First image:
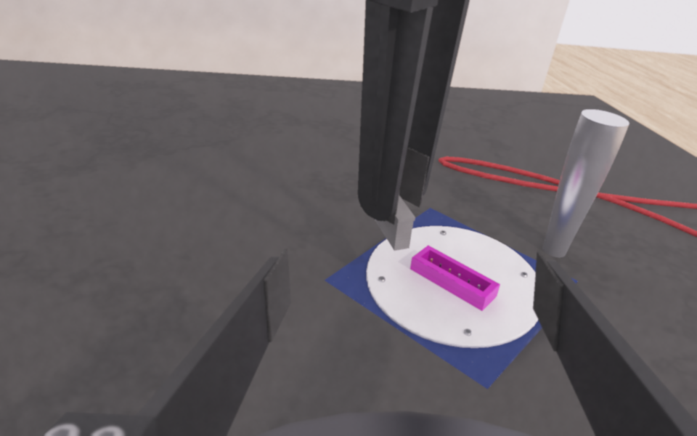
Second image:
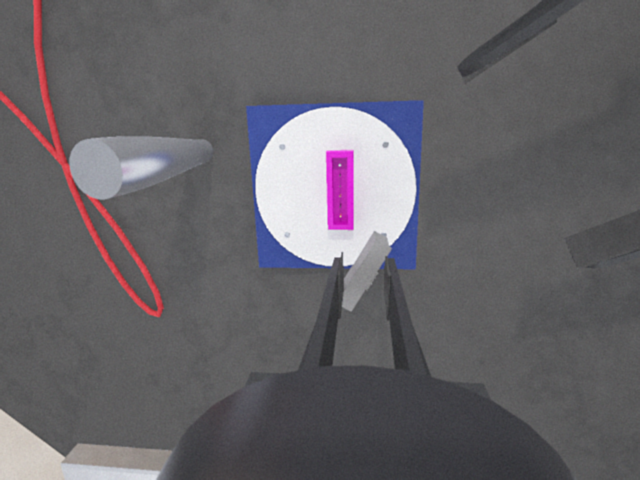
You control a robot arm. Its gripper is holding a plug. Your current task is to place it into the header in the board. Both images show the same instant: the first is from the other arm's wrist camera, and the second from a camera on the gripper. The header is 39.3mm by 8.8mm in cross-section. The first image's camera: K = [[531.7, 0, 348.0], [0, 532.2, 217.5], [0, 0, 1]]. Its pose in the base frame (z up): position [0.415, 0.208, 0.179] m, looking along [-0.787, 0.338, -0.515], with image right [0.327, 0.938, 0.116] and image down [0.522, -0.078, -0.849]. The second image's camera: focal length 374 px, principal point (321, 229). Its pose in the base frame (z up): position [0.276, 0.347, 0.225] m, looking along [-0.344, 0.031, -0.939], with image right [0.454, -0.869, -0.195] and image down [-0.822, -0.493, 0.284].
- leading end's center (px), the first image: (387, 228)
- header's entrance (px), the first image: (455, 269)
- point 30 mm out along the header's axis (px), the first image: (465, 224)
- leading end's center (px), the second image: (362, 262)
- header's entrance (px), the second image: (339, 191)
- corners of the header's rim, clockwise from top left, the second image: (331, 157), (347, 157), (347, 224), (332, 224)
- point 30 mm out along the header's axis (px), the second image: (336, 203)
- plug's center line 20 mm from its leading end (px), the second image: (363, 277)
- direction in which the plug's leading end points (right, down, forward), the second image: [0.10, -0.29, 0.95]
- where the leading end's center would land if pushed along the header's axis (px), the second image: (362, 253)
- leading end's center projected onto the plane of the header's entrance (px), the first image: (385, 249)
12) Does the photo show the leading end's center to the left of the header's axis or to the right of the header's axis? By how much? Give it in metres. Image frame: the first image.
left, 0.0391 m
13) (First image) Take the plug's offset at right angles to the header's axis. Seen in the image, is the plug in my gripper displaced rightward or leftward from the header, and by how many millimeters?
Leftward, 39.1 mm
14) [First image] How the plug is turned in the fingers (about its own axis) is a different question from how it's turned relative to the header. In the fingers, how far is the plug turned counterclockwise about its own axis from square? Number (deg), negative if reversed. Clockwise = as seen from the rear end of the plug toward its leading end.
-30
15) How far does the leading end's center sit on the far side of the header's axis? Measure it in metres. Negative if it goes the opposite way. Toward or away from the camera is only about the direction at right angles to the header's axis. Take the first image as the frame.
0.0071
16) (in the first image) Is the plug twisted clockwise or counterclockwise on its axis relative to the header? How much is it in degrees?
clockwise, 30 degrees
